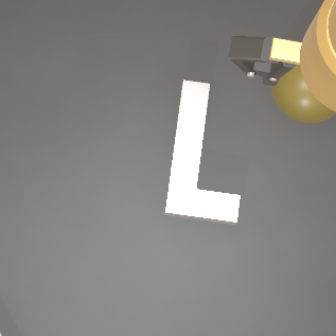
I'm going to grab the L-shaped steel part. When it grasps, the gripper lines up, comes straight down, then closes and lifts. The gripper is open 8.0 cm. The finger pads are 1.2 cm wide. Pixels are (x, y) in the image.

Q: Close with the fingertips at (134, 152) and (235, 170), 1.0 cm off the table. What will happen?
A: It's held firmly, and lifts cleanly.
